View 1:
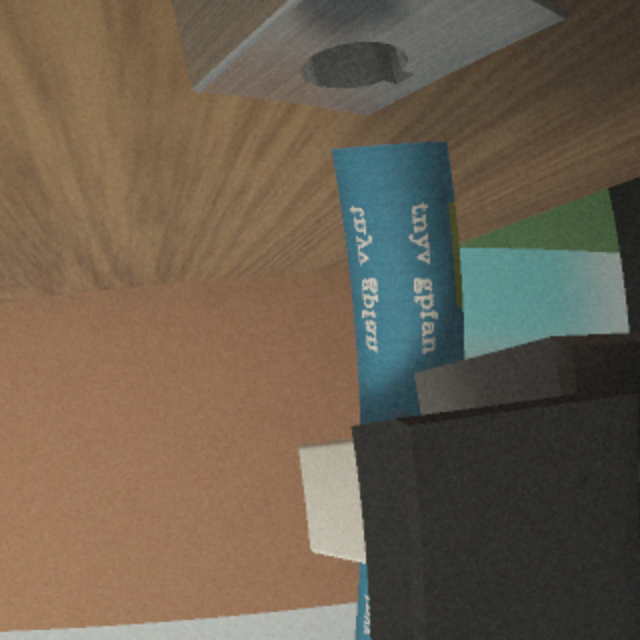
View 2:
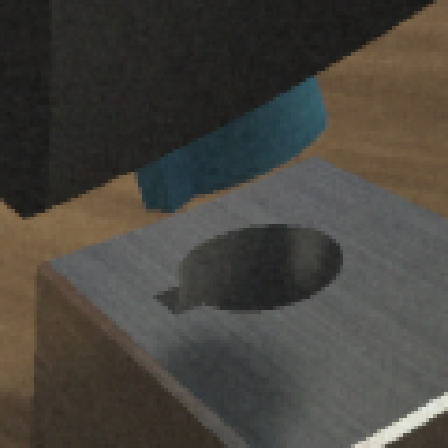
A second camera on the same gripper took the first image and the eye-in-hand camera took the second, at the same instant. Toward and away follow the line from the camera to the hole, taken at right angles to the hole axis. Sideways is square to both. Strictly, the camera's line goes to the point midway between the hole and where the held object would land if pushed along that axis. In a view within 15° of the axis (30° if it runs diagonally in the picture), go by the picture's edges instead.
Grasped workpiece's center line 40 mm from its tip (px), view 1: [407, 385]
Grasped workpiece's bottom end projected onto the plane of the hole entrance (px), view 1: [365, 69]
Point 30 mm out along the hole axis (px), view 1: [393, 246]
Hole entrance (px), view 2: [260, 265]
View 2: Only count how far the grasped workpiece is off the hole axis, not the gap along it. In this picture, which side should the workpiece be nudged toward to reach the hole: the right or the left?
It should be nudged toward the right.
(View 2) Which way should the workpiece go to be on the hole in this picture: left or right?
right
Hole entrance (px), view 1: [354, 66]
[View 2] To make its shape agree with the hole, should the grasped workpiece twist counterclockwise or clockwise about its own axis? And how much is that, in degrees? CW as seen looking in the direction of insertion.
Clockwise, 8°
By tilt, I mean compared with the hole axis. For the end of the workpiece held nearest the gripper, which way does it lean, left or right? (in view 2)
left
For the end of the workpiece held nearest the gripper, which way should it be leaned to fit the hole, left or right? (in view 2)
right
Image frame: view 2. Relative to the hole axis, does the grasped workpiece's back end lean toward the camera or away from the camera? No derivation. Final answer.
Away
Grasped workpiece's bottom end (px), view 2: [245, 153]
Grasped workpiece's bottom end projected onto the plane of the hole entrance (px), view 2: [239, 274]
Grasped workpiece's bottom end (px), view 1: [384, 145]
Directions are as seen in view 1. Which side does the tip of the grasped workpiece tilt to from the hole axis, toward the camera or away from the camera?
Toward
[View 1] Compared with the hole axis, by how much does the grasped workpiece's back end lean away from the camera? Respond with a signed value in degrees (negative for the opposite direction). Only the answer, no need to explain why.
17
